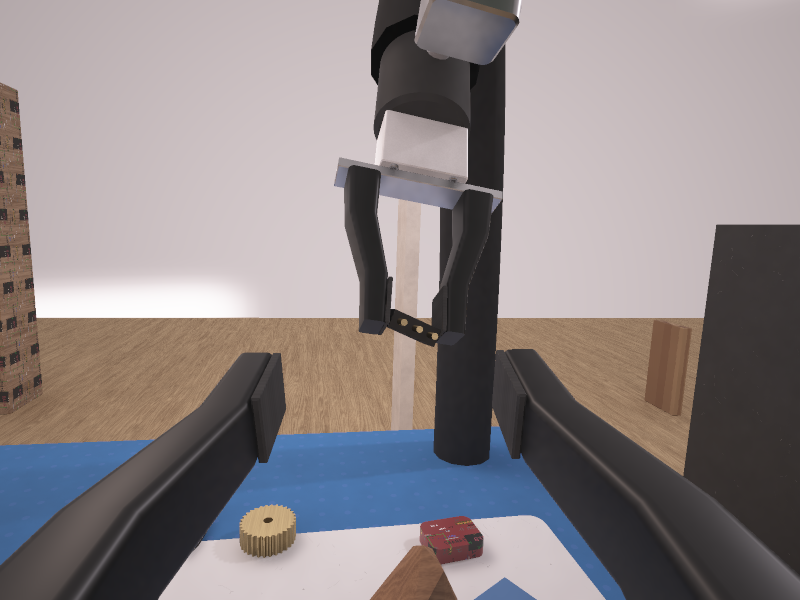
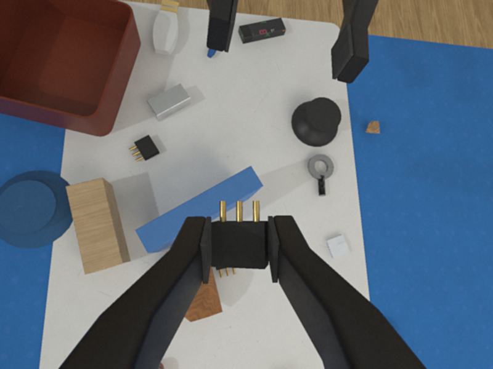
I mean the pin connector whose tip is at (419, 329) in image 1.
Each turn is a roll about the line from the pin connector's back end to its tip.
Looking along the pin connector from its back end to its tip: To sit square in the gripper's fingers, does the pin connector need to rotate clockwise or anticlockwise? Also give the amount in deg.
16° clockwise
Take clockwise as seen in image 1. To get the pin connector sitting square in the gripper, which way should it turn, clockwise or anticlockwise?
anticlockwise
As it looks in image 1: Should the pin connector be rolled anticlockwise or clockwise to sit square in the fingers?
anticlockwise
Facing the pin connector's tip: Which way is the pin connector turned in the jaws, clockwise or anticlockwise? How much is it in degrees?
16° clockwise
